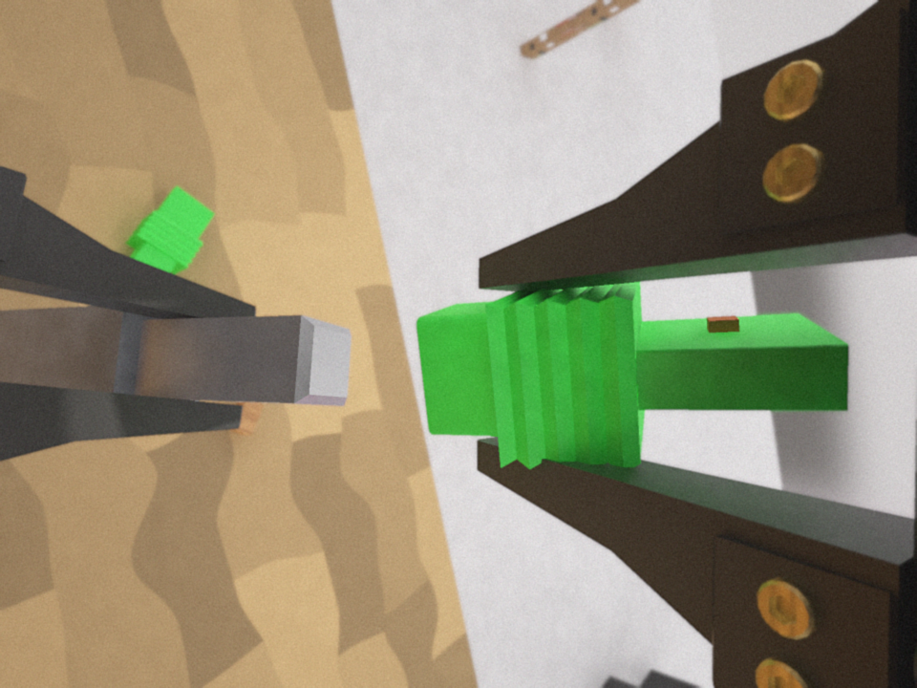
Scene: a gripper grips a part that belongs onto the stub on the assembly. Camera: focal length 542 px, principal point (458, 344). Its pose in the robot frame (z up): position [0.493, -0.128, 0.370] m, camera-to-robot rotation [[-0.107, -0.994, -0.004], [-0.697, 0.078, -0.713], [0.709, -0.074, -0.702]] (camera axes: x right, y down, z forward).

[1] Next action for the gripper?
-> Twist the part 18.9 degrees clockwise, as seen from its tail end. Then push it straight on.
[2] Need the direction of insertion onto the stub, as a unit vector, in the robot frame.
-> [0.09, 0.39, -0.91]
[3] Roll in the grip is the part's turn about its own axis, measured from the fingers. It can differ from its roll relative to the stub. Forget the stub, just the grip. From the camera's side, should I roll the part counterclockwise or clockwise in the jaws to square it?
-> clockwise
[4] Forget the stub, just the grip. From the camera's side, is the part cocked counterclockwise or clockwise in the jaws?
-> counterclockwise
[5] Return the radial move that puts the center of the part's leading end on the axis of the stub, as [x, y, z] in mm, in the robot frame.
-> [0.2, -0.1, 0.0]
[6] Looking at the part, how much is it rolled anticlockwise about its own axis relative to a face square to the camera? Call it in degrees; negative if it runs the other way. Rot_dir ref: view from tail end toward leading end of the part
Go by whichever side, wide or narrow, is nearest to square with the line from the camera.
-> 12.6
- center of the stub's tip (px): (331, 363)
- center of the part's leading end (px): (443, 364)
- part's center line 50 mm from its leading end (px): (719, 357)
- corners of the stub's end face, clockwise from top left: (314, 325), (351, 335), (347, 397), (309, 394)
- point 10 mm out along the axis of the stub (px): (371, 363)
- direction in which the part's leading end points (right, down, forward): [-0.93, 0.04, 0.36]
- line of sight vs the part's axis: 67.5 degrees
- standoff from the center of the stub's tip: 27 mm
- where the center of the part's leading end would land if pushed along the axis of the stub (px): (331, 364)
